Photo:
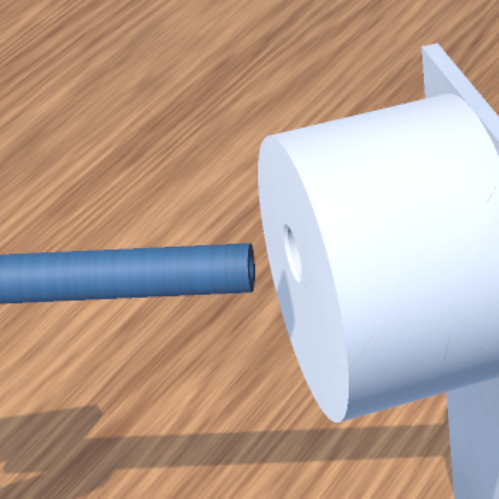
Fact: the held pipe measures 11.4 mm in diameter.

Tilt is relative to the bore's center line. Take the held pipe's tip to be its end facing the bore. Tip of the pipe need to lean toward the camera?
No

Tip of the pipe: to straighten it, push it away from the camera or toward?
Away

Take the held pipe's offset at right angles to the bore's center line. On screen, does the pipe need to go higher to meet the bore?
Yes

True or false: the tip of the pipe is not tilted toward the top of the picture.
True
